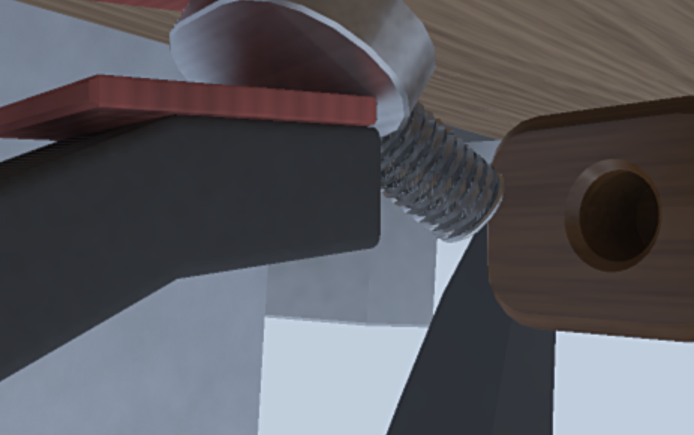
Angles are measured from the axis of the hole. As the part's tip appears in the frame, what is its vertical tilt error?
Tip tilted down
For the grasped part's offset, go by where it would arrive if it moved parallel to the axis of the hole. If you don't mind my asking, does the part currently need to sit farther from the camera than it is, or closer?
closer
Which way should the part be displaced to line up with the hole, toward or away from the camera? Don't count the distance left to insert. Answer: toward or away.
toward
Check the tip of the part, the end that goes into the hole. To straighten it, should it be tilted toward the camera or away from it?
Away from it
